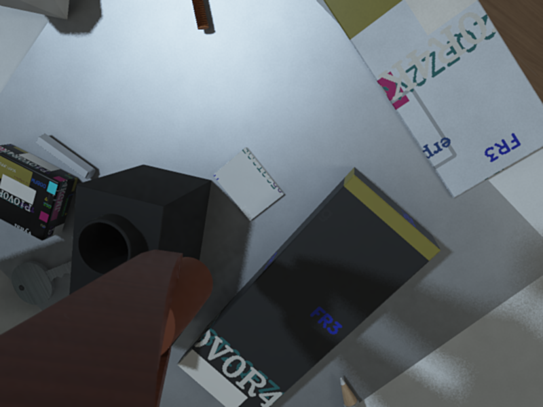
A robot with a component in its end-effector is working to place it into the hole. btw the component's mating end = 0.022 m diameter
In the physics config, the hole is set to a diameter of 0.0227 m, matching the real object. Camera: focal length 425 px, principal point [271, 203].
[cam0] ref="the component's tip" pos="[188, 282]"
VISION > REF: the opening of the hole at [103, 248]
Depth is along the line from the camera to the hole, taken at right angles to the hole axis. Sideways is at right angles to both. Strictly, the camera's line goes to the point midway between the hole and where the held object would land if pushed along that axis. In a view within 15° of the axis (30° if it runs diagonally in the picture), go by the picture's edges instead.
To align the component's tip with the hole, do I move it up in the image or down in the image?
Up
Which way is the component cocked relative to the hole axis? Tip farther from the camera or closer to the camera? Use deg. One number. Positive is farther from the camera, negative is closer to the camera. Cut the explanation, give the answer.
5
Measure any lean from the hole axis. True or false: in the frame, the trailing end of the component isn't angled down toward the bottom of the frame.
True
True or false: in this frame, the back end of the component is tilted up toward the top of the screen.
True
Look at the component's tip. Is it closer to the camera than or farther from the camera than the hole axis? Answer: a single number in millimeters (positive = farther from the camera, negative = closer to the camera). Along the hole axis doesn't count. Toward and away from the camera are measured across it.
-28
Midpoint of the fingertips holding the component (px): [164, 299]
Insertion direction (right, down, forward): [0.19, -0.23, 0.95]
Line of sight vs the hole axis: 38°
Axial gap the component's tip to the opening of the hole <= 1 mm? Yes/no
No
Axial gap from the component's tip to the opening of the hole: 10 mm
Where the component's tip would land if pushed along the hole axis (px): [197, 272]
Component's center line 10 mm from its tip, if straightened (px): [177, 293]
